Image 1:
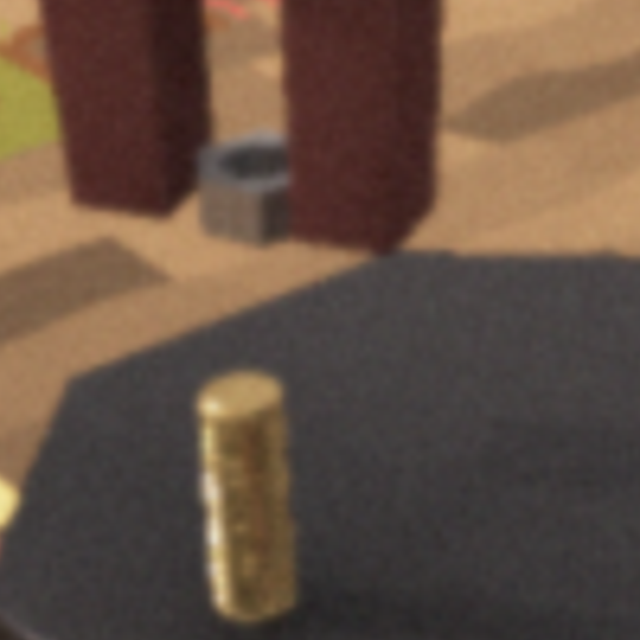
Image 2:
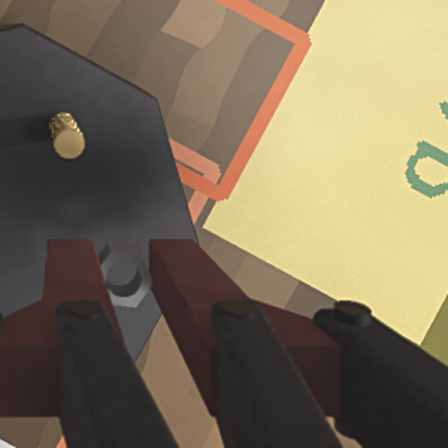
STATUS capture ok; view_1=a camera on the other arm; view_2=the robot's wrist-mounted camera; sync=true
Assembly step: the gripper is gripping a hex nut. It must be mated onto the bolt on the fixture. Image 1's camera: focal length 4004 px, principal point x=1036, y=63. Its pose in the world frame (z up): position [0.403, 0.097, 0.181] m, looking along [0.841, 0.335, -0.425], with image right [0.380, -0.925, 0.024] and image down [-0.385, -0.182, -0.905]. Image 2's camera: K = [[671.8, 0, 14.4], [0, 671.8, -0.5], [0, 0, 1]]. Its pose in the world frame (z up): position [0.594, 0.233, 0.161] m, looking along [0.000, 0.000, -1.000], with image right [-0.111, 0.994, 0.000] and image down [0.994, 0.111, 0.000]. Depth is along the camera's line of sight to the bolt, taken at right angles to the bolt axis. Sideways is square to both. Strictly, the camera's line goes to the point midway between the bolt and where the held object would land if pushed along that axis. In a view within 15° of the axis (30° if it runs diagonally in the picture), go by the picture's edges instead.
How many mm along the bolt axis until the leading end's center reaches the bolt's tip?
2 mm

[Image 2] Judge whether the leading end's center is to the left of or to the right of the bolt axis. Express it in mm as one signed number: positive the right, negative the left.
0

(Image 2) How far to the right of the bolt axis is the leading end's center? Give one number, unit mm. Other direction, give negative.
0

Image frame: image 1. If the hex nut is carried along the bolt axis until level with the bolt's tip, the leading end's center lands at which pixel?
x=265, y=235

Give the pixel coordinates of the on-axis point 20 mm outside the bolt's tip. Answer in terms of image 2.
x=79, y=170

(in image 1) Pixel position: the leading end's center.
x=264, y=218

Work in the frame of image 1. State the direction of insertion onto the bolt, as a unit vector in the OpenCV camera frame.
[-0.02, 0.90, 0.43]

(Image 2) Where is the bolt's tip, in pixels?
x=69, y=143

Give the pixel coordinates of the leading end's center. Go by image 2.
x=119, y=268

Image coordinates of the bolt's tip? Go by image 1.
x=241, y=392

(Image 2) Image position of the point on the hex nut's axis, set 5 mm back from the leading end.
x=123, y=279

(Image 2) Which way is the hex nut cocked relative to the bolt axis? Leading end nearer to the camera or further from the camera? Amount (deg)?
0°

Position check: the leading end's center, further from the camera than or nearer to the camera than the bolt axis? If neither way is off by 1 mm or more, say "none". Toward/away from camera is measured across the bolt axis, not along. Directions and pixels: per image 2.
further

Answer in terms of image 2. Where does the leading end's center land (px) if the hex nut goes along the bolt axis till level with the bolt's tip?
x=118, y=265

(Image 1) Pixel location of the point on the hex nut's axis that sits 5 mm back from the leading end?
x=260, y=162
